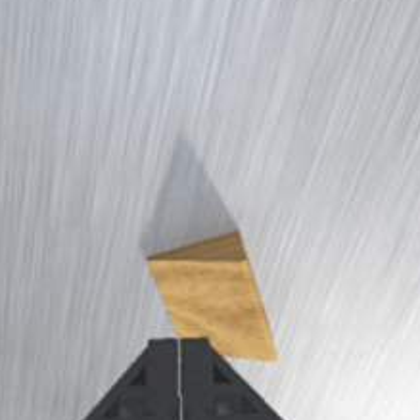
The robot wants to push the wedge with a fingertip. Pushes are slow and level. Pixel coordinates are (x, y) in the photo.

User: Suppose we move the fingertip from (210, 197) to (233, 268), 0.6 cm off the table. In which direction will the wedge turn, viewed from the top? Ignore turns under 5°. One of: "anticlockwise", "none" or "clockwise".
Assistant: clockwise

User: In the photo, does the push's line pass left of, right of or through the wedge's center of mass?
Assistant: Right of it

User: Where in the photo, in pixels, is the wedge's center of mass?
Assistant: (223, 300)

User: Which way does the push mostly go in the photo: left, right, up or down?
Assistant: down
